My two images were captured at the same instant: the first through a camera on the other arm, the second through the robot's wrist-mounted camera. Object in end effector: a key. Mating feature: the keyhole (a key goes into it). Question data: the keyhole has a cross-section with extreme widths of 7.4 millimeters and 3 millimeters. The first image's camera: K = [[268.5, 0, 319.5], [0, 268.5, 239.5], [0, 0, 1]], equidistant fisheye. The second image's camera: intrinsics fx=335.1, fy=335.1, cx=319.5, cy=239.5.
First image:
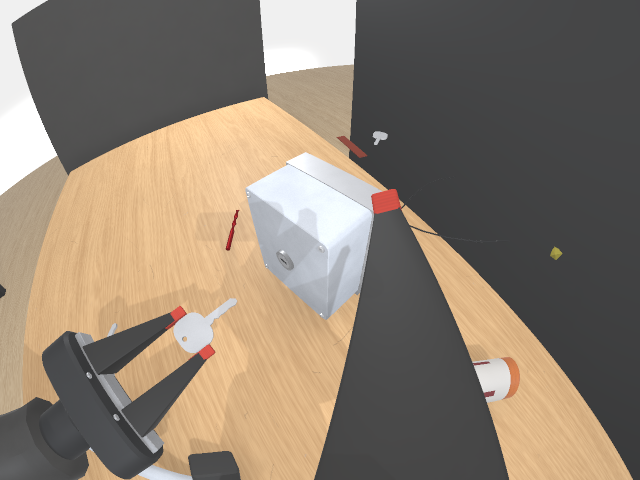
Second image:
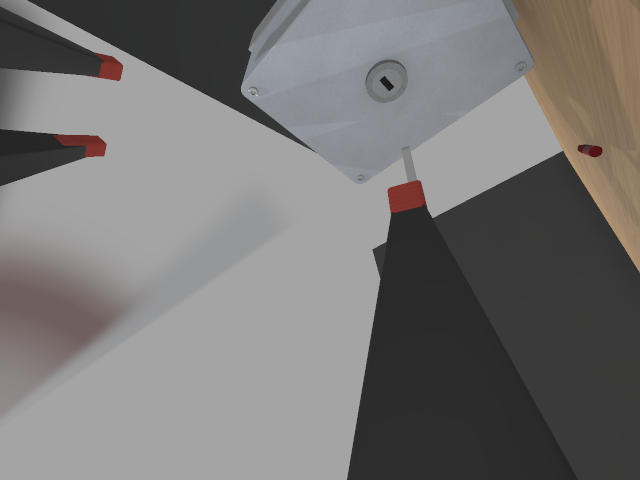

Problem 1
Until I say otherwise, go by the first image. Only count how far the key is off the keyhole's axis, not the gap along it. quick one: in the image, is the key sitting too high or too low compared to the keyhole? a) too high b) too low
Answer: b
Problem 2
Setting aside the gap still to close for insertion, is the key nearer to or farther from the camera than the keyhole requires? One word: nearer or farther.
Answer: farther
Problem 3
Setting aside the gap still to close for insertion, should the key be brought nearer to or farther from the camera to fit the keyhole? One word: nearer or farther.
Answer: nearer
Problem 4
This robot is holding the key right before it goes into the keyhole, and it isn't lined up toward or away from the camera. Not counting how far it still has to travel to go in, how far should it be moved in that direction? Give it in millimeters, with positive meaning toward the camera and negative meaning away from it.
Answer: +1.9 mm
